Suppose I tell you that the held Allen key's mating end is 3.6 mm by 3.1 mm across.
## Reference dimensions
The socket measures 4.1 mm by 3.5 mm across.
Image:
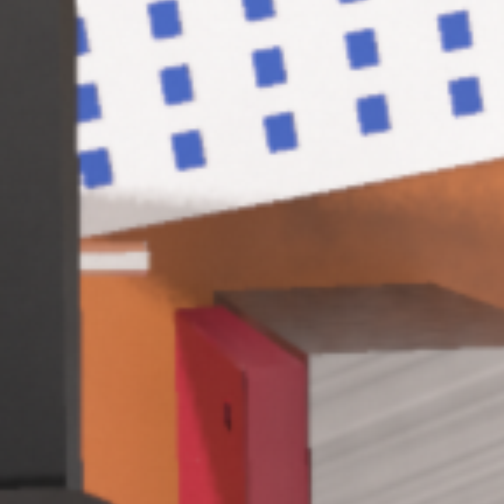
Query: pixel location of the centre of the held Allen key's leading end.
(145, 260)
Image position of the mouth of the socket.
(227, 415)
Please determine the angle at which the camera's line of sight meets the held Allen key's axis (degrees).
80
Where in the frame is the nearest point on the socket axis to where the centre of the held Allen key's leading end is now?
(140, 418)
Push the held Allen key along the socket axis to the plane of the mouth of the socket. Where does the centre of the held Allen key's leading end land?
(238, 256)
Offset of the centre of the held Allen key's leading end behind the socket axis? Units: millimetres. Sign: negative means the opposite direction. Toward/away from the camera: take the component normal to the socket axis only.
-10.5
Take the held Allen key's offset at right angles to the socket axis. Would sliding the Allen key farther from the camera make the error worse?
No
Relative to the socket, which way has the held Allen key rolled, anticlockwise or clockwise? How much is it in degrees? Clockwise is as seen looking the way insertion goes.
Hard to tell from this view: probably between 12 degrees clockwise and 37 degrees anticlockwise. A closer look or another angle would help.
